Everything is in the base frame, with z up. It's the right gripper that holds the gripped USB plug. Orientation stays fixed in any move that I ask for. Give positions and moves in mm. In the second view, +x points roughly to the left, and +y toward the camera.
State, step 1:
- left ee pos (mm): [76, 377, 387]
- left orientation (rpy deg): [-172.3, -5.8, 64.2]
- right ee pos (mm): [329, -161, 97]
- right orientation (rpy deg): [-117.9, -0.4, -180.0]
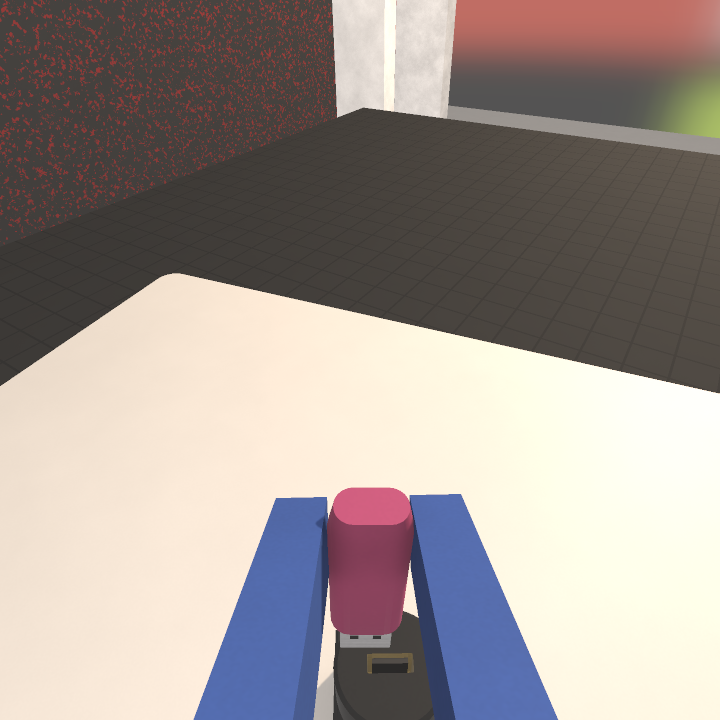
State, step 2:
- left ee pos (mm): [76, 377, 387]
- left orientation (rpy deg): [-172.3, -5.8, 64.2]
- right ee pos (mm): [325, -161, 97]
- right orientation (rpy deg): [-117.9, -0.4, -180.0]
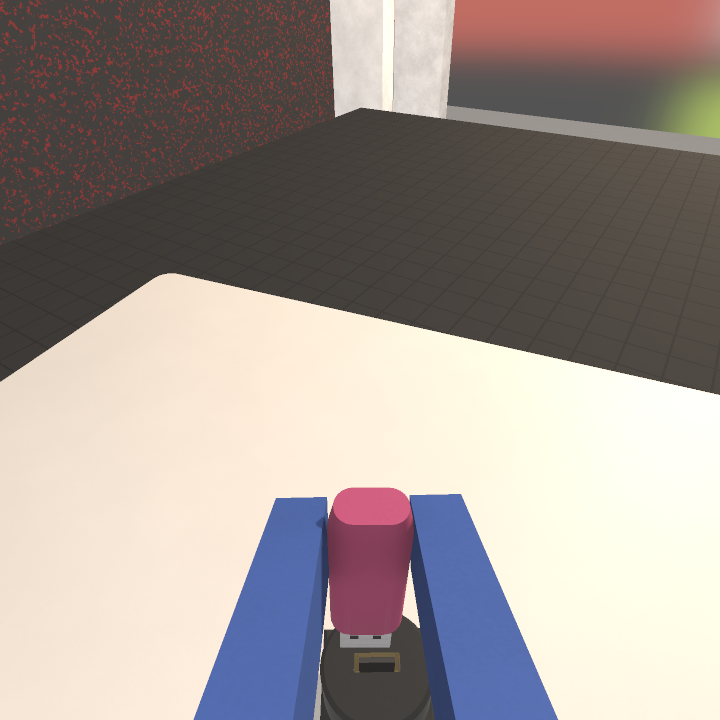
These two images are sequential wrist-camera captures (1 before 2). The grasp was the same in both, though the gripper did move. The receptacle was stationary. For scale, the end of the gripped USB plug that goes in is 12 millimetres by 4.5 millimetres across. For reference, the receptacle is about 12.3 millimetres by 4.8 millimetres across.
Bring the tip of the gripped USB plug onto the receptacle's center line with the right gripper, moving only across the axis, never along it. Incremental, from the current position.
[-3, -1, 0]
